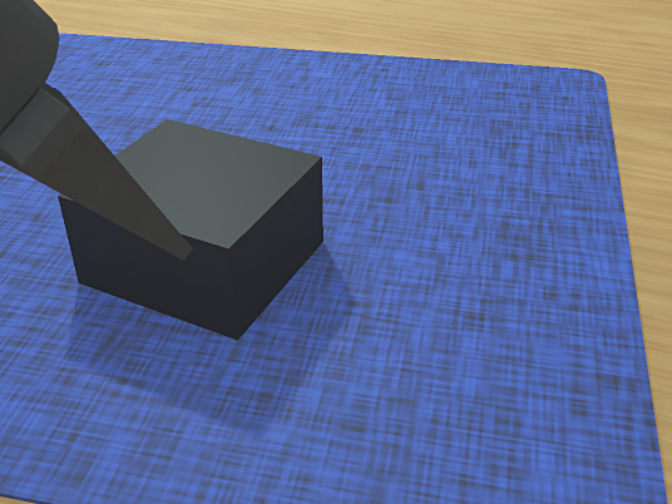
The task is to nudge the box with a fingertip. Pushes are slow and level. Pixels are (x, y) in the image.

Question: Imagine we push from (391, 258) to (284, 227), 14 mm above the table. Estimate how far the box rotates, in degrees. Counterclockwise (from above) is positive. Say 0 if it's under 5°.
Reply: 6
